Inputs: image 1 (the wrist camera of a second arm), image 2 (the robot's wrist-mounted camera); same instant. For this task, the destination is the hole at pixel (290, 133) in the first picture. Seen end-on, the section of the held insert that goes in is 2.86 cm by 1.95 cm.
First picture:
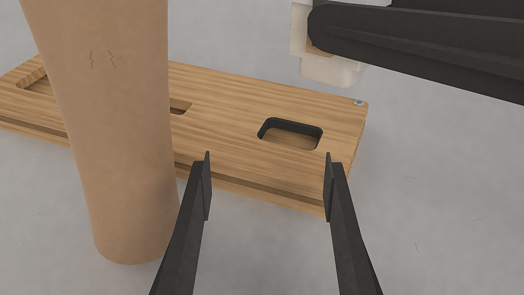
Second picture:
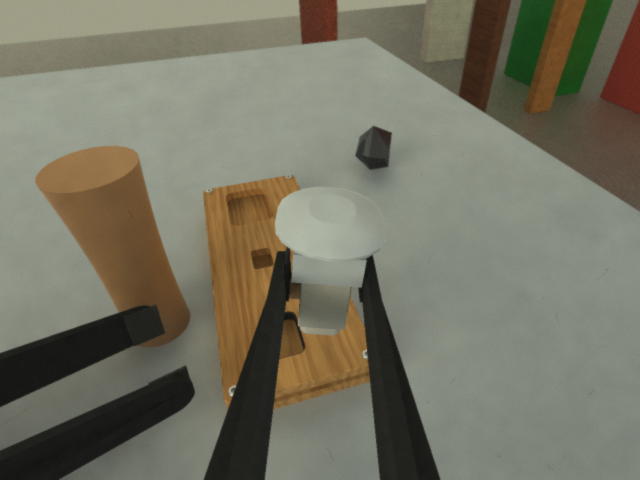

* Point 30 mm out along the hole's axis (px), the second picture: (275, 297)
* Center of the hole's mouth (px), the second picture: (281, 334)
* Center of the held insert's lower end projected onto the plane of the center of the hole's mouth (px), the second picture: (322, 344)
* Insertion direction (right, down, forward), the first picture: [-0.03, 0.79, 0.61]
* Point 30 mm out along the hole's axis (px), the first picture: (294, 81)
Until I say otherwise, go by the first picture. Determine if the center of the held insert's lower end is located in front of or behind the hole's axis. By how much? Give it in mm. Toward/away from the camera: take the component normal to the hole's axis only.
Behind, 16.8 mm
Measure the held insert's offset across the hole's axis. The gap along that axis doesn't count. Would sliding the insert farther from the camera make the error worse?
Yes
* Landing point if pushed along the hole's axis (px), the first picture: (324, 118)
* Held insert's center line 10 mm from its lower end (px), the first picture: (332, 57)
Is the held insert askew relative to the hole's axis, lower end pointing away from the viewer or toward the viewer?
Toward
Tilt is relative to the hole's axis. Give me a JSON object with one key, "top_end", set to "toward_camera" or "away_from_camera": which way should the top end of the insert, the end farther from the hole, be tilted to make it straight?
{"top_end": "toward_camera"}
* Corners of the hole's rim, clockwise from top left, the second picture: (260, 319), (293, 311), (304, 350), (268, 360)
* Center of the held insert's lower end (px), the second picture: (320, 314)
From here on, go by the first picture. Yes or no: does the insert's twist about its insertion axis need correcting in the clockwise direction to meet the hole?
No
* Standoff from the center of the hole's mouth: 24.8 mm
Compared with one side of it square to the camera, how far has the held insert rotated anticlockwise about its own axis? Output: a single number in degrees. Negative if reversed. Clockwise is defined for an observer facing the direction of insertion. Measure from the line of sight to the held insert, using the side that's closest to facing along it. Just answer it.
-27
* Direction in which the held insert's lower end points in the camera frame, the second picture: [-0.08, 0.82, 0.56]
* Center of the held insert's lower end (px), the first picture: (330, 77)
